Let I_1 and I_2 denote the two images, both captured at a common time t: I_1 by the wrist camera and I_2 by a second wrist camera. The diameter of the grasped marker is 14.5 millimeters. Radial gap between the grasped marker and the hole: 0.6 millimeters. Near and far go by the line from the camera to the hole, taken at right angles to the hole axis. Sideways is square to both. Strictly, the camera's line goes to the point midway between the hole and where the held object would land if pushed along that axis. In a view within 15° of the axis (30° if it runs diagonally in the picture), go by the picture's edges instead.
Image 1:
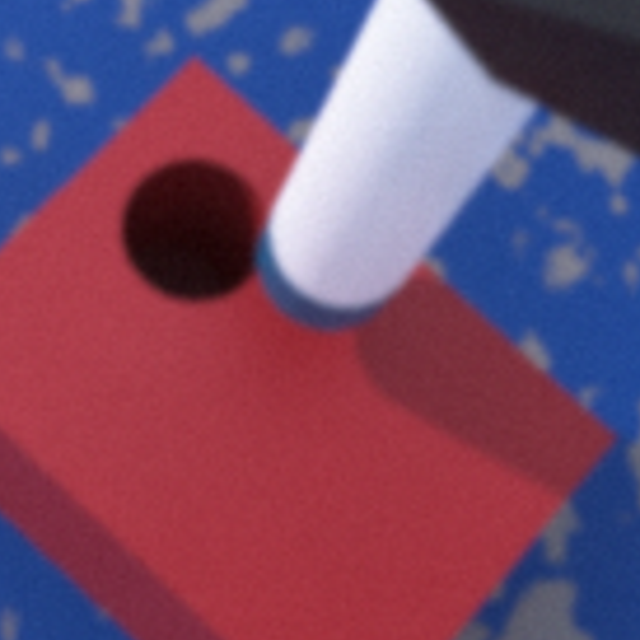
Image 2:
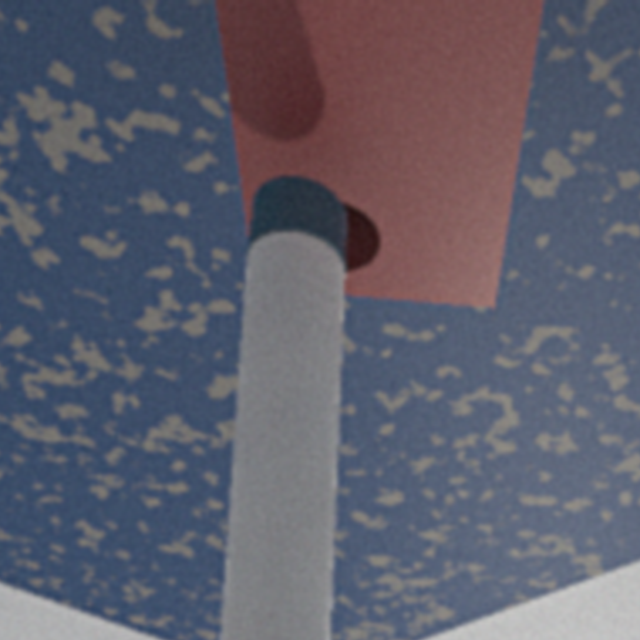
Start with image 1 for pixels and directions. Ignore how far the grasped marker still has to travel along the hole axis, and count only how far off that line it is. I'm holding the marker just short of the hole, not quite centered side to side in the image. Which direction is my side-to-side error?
Rightward.
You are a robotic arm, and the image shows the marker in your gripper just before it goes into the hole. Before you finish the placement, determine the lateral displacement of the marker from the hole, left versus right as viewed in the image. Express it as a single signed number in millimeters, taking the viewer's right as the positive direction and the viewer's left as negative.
+13.7 mm
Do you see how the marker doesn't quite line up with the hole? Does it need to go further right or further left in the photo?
It needs to go further left.
